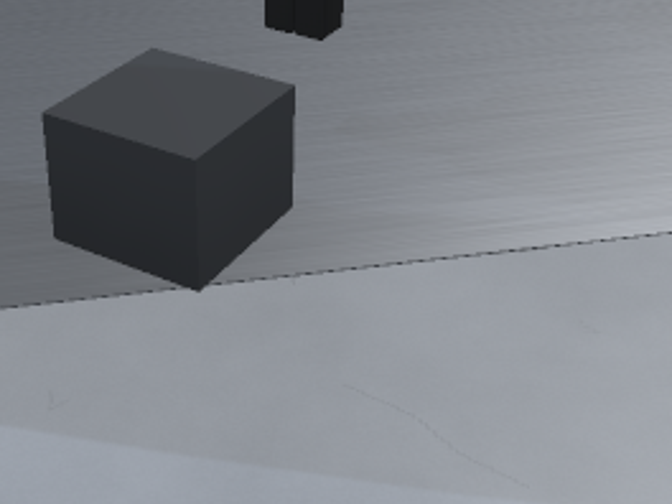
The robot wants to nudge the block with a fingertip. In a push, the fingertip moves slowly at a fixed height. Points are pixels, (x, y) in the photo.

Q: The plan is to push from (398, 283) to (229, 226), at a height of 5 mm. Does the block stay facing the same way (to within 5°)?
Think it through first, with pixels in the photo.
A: In the photo, it goes mostly left.
The center of mass is at (174, 162). Projected to the push's height, it's at (175, 207).
The push's line passes through the center of mass.
Pushing left, through the center of mass, slides it with almost no turn.
Answer: Yes.
